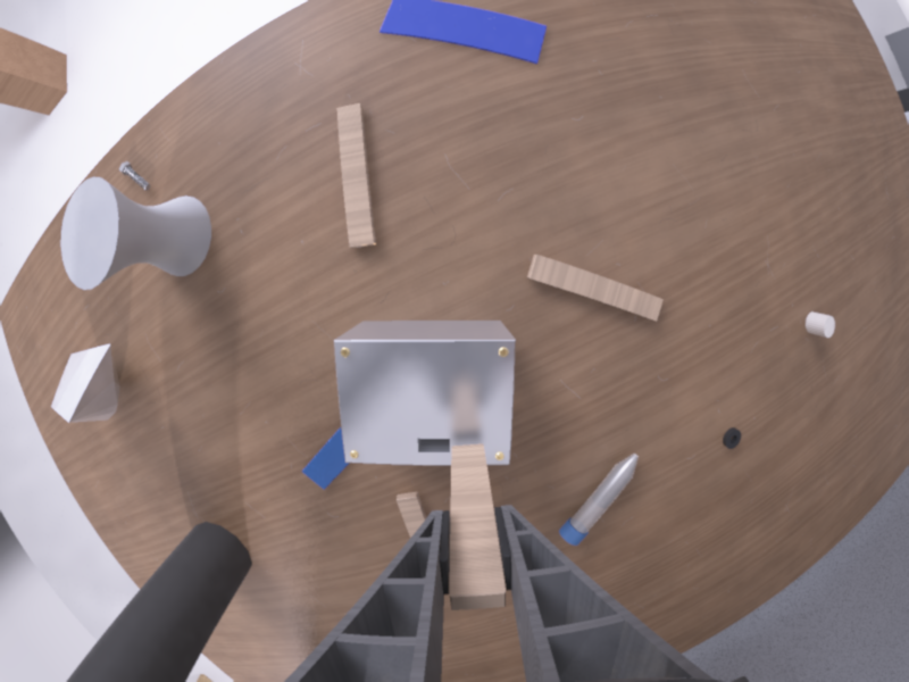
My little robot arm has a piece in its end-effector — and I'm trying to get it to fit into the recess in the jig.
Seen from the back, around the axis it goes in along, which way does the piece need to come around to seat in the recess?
Clockwise
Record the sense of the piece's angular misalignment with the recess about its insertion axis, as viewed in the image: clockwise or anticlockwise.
anticlockwise
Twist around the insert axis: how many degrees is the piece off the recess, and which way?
4°, counterclockwise
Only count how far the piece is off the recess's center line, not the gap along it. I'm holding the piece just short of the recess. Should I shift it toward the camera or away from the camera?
I should shift it away from the camera.
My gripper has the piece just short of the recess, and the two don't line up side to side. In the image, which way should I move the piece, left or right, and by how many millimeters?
Left, 16.2 mm
